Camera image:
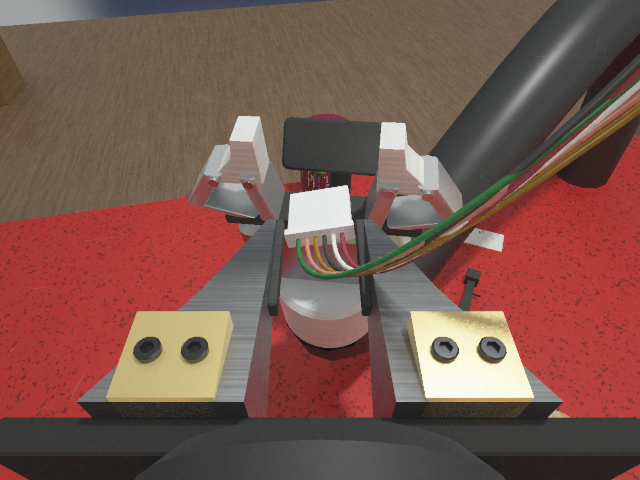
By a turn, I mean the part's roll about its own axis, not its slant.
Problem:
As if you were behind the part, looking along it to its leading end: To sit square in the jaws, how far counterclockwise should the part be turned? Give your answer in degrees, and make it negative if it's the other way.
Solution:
-11
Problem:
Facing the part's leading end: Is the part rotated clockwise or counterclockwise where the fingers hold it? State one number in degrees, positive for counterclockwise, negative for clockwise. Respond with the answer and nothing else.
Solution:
-11
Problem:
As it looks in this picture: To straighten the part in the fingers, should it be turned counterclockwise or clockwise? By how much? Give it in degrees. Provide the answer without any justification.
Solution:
Clockwise, 11°
